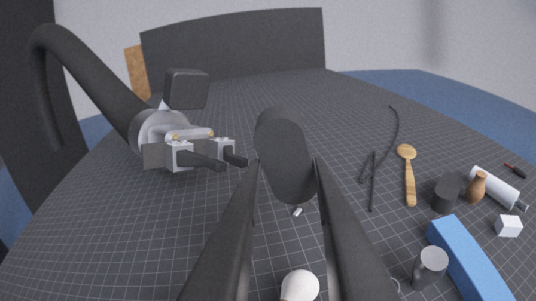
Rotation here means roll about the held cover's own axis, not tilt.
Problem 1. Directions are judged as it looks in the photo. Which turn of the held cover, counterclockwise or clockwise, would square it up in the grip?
Clockwise
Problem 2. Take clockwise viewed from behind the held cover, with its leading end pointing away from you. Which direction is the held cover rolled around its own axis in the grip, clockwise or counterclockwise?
Counterclockwise
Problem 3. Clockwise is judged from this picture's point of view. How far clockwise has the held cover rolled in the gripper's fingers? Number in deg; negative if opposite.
-14
